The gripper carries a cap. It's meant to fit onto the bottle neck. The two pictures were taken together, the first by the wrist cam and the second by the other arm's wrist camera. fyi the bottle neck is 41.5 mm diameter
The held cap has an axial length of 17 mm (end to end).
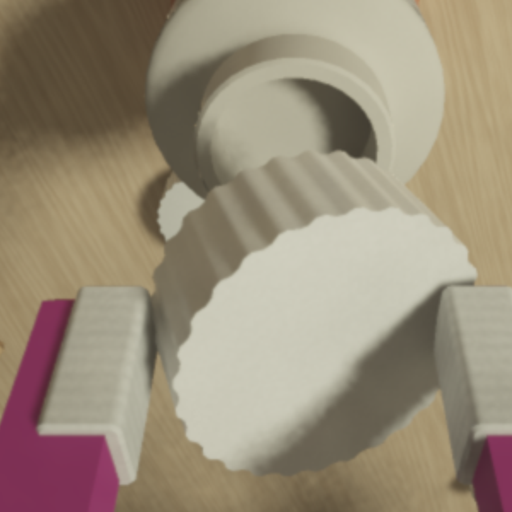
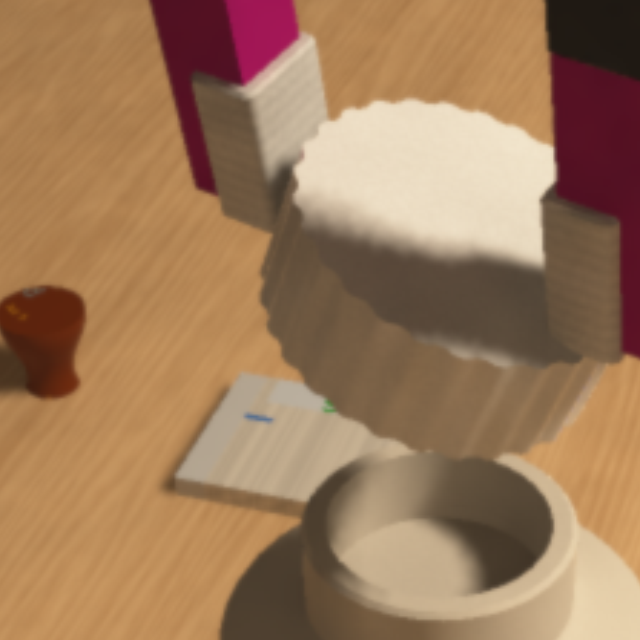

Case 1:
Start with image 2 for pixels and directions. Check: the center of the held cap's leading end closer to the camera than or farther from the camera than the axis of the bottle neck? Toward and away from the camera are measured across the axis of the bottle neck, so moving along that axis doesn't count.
Closer
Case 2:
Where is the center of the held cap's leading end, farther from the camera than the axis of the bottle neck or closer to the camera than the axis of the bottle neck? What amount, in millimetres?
Closer, 2 mm
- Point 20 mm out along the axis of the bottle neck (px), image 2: (440, 410)
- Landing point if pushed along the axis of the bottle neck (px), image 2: (429, 531)
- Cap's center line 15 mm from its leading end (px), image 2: (467, 240)
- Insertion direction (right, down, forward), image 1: [0.00, -0.48, 0.88]
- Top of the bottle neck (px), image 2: (439, 521)
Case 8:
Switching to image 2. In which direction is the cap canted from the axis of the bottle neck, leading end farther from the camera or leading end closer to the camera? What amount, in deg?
Farther, 11 degrees
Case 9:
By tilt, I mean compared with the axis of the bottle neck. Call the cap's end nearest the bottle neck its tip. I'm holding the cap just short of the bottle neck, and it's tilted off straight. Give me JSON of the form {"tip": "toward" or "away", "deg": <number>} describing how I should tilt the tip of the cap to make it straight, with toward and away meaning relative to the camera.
{"tip": "toward", "deg": 11}
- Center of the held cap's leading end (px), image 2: (429, 323)
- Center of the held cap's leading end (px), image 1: (294, 280)
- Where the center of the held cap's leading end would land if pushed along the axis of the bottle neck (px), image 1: (295, 165)
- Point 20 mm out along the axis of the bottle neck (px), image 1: (293, 210)
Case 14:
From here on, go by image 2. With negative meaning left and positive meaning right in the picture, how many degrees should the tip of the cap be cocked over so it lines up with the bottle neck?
19°
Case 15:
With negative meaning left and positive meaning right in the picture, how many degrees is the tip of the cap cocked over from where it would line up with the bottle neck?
-19°
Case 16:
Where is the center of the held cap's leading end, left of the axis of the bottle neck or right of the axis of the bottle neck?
Left
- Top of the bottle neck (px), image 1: (294, 153)
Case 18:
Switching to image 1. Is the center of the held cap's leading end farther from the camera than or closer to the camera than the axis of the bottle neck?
Farther
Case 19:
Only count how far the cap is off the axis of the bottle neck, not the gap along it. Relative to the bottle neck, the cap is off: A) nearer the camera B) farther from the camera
B
